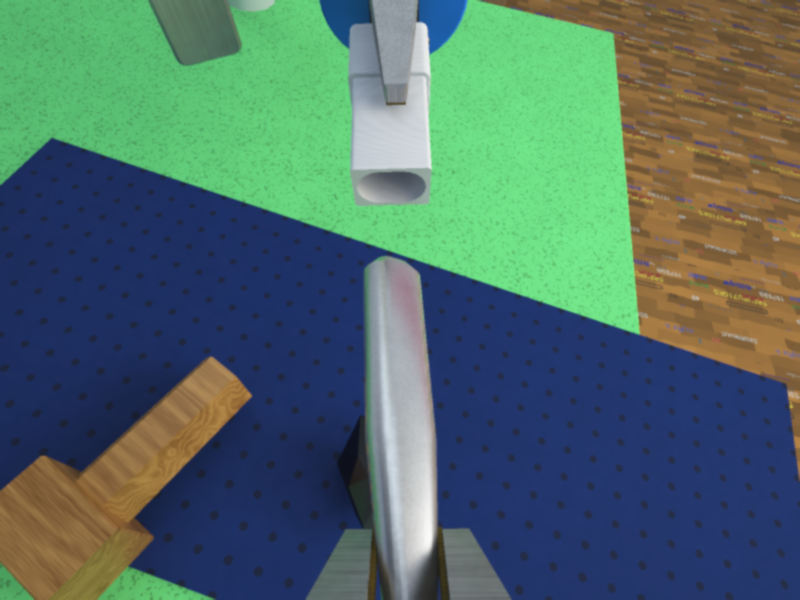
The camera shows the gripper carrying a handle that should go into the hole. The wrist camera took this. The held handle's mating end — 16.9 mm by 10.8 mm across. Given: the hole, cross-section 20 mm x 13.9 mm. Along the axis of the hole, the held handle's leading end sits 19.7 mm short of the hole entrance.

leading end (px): [391, 265]
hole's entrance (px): [391, 187]
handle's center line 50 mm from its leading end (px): [400, 430]
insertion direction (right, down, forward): [-0.02, -0.90, 0.43]
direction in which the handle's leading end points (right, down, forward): [-0.05, -0.81, 0.59]
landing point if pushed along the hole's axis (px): [390, 210]

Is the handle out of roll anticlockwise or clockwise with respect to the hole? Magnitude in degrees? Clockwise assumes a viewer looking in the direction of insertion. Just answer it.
clockwise, 28°

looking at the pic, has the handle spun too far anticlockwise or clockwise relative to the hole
clockwise

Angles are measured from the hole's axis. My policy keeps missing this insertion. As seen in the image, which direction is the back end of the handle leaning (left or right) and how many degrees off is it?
Right, 2 degrees

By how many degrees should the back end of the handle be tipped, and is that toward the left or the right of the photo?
2°, toward the left.

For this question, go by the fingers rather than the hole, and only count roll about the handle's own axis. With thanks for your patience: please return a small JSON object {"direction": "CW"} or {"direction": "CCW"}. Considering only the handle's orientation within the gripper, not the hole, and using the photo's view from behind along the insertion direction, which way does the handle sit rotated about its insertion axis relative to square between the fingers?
{"direction": "CW"}

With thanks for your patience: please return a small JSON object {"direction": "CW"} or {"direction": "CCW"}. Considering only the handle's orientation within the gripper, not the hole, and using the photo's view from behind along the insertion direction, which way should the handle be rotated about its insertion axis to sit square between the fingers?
{"direction": "CCW"}

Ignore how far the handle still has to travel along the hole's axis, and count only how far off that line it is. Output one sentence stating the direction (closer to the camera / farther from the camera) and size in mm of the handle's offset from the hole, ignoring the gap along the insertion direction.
The handle is 11 mm farther from the camera.

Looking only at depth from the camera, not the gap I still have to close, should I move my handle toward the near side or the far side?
Toward the near side.

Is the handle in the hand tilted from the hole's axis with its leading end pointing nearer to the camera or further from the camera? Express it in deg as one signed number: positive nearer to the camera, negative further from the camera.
-11

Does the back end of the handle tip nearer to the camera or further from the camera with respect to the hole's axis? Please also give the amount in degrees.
nearer, 11°

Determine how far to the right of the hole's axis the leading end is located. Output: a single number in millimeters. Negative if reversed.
0
